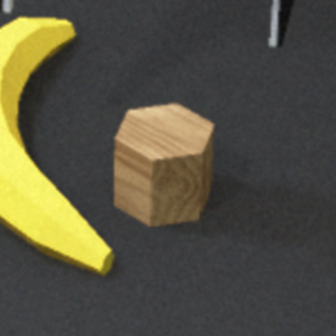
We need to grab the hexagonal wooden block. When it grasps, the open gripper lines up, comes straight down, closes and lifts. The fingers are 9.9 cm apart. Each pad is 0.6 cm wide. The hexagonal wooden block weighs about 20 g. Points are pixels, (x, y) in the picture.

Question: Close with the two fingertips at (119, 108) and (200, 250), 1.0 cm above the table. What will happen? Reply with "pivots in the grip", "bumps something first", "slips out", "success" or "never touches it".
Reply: success
